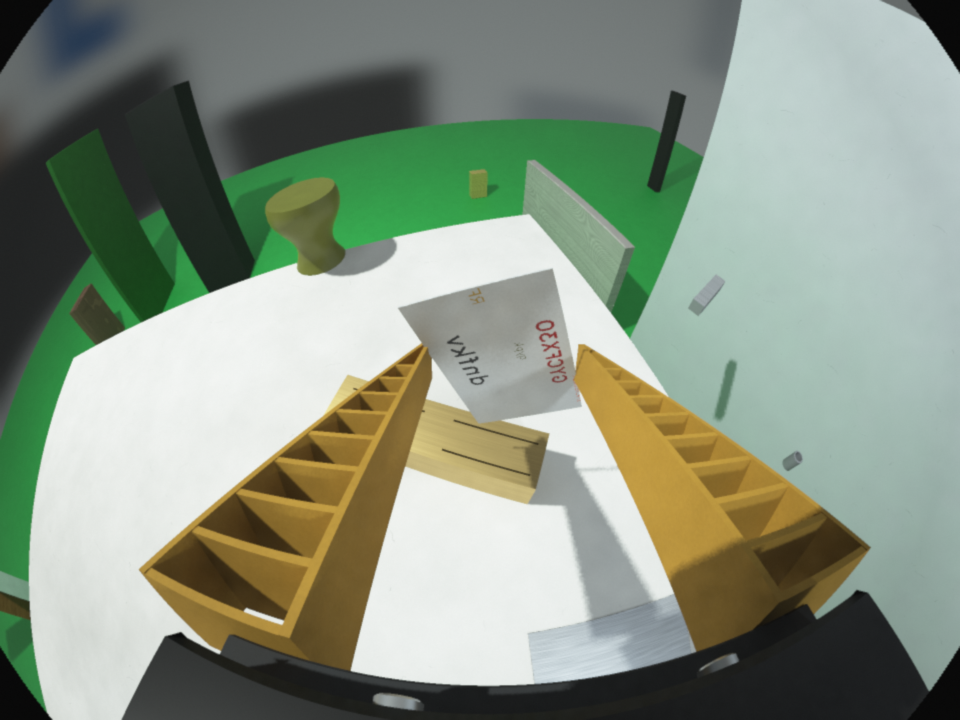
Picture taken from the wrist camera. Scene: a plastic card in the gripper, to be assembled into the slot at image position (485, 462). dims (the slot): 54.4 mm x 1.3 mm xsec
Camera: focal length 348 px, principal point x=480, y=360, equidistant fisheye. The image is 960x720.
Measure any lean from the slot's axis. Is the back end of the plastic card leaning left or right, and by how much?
Left, 19°

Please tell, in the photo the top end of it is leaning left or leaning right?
left

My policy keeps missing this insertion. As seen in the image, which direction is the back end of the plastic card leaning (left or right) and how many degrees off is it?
Left, 19 degrees

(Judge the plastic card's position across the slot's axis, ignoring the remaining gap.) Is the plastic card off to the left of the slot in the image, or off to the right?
It's off to the right.

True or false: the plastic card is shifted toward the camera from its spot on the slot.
False

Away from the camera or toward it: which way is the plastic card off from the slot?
away

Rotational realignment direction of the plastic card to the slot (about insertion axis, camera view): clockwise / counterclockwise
clockwise
